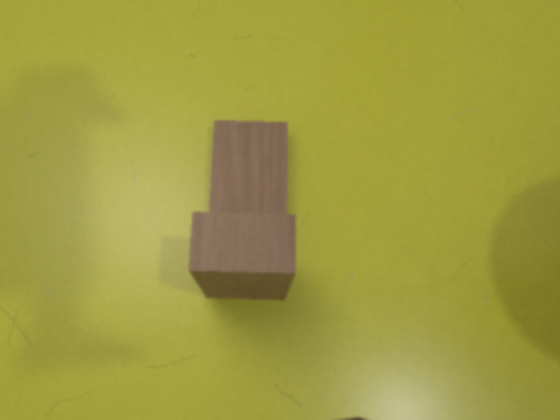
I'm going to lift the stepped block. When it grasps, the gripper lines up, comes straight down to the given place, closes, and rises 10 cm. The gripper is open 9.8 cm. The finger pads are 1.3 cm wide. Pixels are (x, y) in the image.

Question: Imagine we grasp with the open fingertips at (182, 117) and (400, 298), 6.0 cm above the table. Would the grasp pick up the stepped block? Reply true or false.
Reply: false
